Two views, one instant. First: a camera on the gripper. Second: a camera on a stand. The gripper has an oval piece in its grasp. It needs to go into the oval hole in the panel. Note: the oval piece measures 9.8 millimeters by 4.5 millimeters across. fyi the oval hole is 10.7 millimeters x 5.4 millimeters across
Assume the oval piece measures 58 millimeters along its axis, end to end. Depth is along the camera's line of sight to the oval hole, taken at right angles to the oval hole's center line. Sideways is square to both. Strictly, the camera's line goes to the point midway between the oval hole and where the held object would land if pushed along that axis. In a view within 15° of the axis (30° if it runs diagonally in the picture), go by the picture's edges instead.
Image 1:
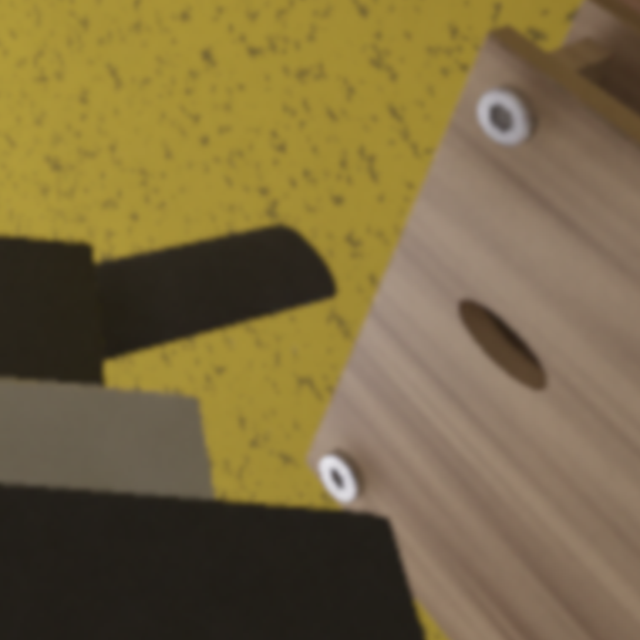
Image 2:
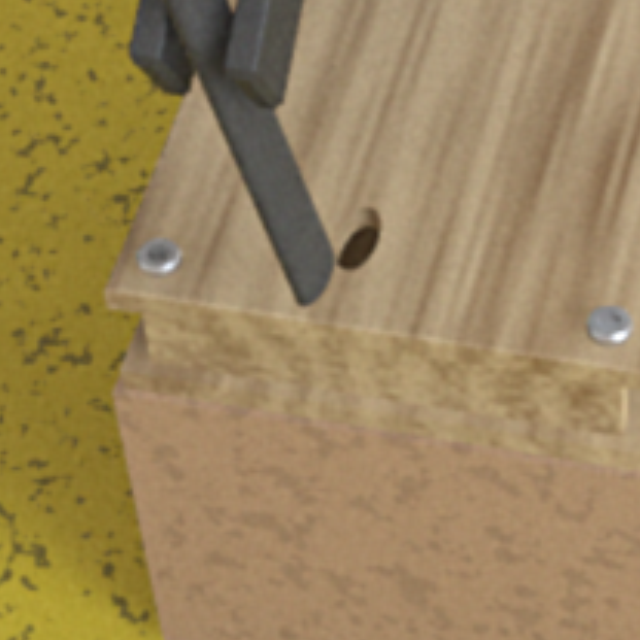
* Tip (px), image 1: [303, 260]
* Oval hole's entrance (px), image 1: [501, 343]
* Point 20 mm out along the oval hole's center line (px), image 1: [357, 423]
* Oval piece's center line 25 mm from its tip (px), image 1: [119, 305]
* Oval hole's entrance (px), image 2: [357, 238]
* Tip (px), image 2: [314, 275]
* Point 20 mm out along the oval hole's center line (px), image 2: [344, 125]
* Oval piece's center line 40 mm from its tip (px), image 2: [210, 31]
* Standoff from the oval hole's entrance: 11.4 mm
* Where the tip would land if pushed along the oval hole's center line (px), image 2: [322, 337]
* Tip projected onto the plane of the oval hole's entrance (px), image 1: [380, 226]
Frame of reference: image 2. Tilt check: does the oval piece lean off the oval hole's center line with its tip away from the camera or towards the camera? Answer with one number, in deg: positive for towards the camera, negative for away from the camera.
3.0
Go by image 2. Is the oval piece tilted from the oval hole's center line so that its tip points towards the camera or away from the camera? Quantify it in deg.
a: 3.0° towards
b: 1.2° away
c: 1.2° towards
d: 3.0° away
a
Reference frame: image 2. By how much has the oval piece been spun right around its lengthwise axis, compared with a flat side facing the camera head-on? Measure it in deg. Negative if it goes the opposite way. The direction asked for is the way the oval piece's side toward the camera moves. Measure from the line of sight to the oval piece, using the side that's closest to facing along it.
-32.4
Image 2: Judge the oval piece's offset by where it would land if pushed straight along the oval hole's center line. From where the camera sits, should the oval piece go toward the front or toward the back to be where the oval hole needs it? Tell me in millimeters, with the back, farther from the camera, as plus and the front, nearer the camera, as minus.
+15.1 mm
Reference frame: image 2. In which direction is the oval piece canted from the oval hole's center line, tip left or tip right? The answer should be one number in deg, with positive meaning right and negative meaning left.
11.3
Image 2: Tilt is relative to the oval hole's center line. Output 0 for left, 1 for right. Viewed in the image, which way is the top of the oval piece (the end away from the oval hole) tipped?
0
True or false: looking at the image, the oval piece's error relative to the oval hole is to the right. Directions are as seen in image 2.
False
